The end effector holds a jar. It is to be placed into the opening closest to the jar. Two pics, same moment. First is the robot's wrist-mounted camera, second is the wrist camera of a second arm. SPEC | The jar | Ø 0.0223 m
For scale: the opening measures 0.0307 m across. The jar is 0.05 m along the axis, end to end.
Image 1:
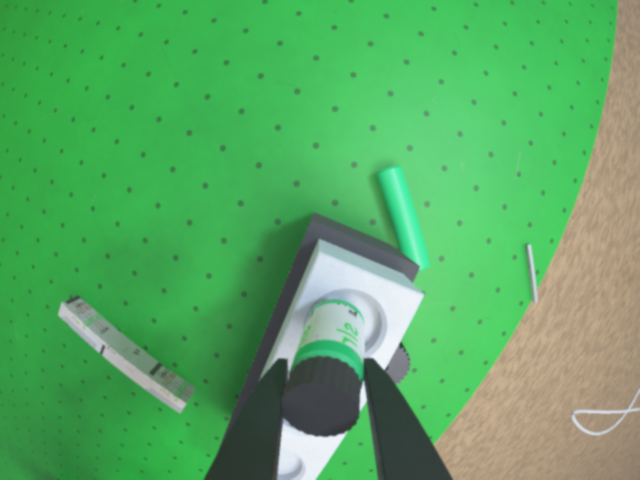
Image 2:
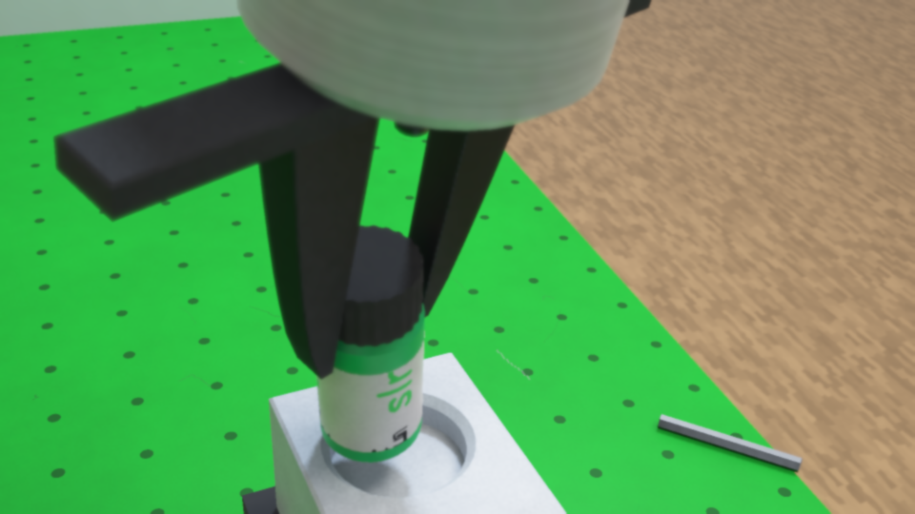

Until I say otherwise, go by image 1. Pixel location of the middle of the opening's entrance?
[345, 328]
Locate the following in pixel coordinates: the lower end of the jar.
[336, 322]
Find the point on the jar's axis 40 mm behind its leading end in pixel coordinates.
[324, 388]
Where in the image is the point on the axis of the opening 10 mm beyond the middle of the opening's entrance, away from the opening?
[347, 339]
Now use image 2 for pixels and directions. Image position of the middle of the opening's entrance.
[398, 440]
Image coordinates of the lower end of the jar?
[371, 426]
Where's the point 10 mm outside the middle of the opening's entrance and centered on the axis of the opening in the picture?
[399, 406]
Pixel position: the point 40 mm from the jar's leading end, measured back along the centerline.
[368, 299]
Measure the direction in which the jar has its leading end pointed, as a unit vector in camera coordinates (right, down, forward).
[-0.04, 0.73, 0.68]
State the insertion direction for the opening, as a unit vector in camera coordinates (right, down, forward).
[-0.04, 0.84, 0.54]
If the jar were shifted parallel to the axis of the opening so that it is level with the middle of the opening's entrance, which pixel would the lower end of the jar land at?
[371, 439]
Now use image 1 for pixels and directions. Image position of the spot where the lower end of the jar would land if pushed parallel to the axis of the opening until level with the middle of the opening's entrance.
[336, 318]
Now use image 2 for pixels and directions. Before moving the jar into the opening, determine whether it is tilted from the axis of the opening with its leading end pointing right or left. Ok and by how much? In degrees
Right, 1 degree
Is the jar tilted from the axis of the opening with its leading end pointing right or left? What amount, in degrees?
Right, 1 degree
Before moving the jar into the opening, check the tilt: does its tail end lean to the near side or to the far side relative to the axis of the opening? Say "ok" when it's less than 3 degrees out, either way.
Near side
